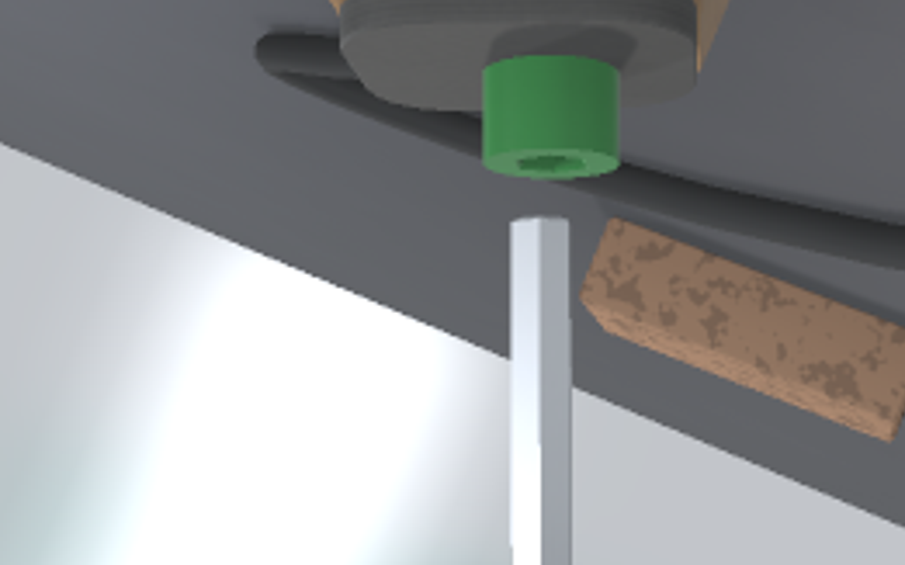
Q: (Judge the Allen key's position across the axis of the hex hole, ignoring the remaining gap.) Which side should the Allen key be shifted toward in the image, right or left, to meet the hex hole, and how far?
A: Right, 0.9 mm
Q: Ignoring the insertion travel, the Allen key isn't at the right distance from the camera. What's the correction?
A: Move it farther from the camera.
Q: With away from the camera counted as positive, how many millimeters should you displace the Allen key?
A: 2.9 mm
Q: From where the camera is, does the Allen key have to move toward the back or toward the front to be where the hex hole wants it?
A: back
